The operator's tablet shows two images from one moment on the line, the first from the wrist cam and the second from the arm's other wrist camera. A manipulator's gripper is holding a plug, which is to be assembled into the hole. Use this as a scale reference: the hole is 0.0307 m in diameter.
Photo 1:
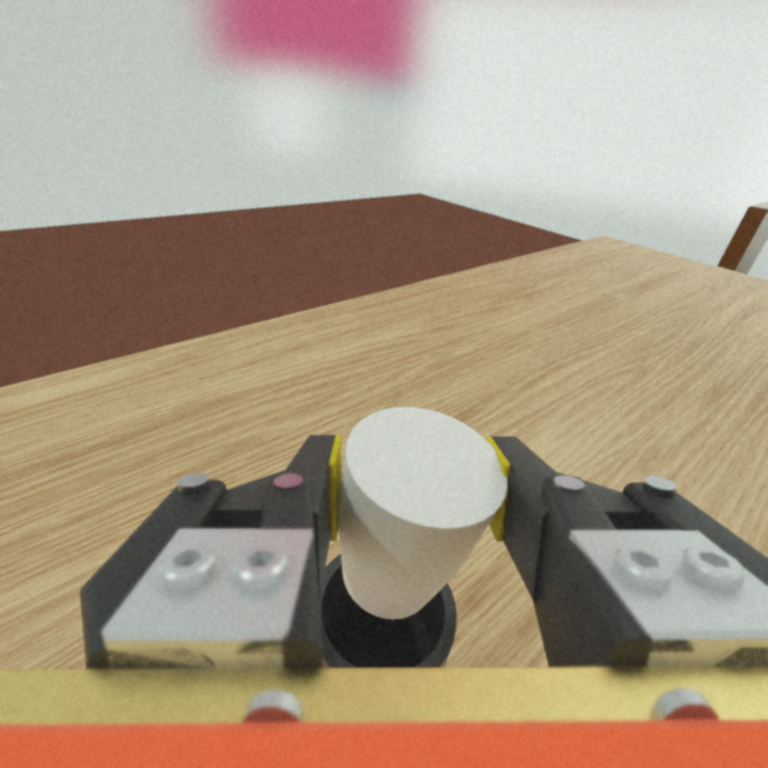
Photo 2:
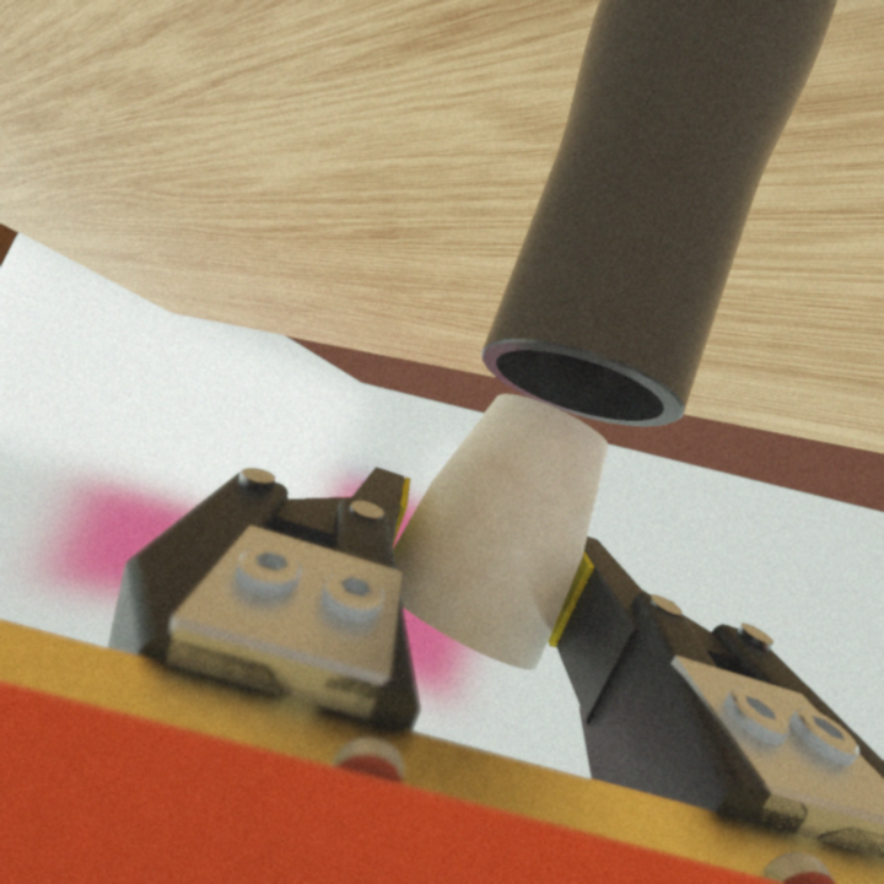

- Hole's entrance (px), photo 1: (383,604)
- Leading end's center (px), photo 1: (388,572)
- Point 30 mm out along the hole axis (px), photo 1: (393,529)
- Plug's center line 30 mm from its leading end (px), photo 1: (415,491)
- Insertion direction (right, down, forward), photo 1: [-0.07, 0.82, 0.56]
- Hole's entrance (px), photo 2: (575,388)
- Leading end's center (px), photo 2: (550,424)
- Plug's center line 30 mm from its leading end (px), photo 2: (479,568)
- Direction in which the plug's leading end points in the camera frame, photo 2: [0.46, -0.88, 0.12]
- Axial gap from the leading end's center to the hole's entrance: 6.8 mm
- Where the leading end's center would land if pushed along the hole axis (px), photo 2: (562,391)
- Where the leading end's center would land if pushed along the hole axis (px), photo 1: (386,587)
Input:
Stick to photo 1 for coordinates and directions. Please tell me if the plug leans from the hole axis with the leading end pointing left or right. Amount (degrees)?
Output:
Left, 6 degrees
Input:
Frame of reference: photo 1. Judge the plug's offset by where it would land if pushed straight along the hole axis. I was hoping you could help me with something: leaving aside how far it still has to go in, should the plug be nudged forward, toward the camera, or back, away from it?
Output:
forward
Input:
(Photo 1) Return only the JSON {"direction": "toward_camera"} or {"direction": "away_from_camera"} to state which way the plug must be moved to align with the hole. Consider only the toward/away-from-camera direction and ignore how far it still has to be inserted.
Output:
{"direction": "toward_camera"}
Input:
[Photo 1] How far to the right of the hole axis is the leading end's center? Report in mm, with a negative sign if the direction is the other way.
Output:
0.1
